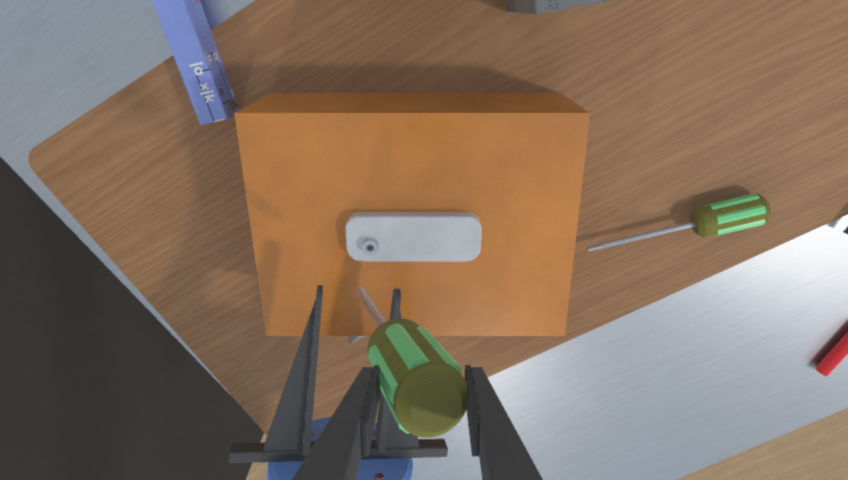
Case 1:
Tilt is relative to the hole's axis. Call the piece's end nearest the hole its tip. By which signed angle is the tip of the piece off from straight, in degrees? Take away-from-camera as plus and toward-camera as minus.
+18°
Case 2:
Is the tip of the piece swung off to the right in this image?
No.
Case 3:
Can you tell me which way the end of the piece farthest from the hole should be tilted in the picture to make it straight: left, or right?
Left
